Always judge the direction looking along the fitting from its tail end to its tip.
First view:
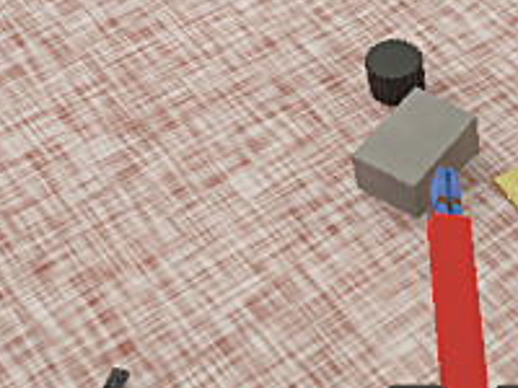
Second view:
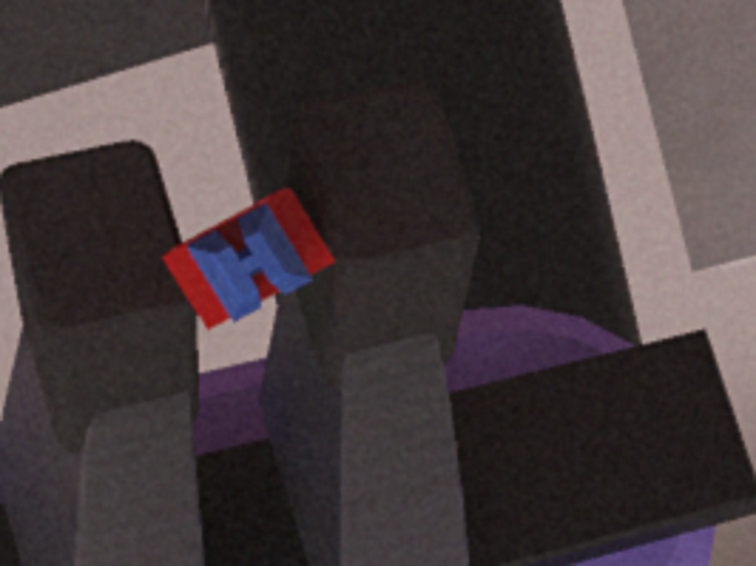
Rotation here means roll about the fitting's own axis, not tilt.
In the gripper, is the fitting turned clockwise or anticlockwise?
clockwise
